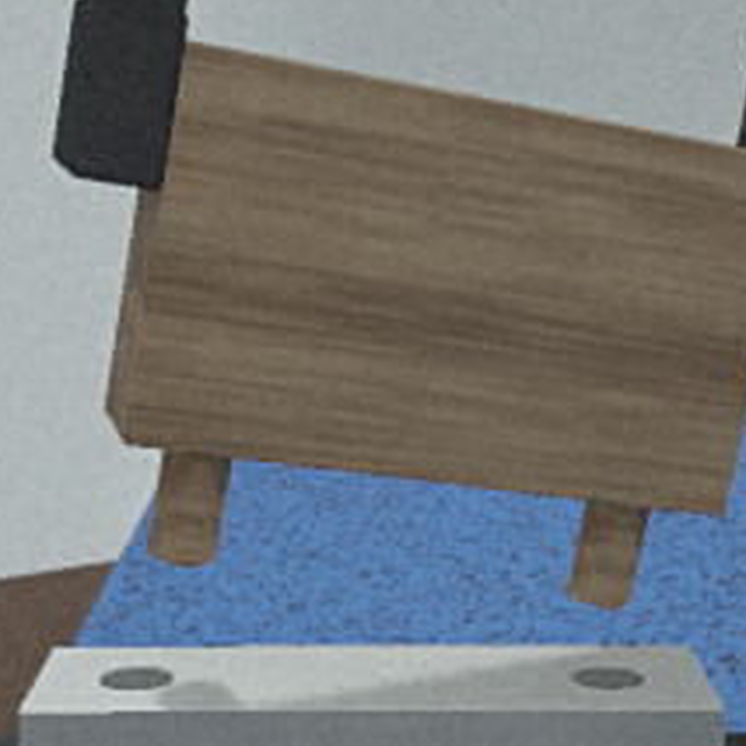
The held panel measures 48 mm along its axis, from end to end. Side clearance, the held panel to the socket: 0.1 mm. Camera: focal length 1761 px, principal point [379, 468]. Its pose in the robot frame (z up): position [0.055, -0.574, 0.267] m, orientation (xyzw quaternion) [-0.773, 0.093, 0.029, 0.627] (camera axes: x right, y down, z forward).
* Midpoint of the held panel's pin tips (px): [396, 580]
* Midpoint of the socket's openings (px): [372, 677]
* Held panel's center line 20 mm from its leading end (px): [434, 385]
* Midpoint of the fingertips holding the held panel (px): [461, 235]
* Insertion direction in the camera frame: [0.00, 0.98, 0.21]
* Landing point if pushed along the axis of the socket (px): [396, 637]

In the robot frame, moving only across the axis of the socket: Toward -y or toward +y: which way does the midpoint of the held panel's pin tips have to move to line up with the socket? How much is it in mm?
12 mm -y

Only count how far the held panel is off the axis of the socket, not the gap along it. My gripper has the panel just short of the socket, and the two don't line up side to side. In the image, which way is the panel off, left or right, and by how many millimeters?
Right, 2 mm

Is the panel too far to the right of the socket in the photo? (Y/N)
Y

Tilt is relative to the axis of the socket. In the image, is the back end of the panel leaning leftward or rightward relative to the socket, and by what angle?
Rightward, 10.6°

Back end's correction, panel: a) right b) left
b

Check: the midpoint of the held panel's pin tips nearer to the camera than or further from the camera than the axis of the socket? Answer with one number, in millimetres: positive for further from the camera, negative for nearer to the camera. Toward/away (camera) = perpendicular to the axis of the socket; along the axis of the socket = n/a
12

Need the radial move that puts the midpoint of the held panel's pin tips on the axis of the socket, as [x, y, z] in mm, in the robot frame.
[-3.7, -11.9, 0.5]

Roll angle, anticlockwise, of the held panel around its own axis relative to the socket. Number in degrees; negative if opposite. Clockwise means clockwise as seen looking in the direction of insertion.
15.6

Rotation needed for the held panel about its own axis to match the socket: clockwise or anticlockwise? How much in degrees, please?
15.6° clockwise

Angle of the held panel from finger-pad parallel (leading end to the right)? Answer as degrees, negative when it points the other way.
0.0

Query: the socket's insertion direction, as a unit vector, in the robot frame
[-0.16, 0.01, -0.99]

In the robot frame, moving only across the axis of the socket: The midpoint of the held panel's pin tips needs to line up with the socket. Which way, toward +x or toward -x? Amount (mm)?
4 mm -x
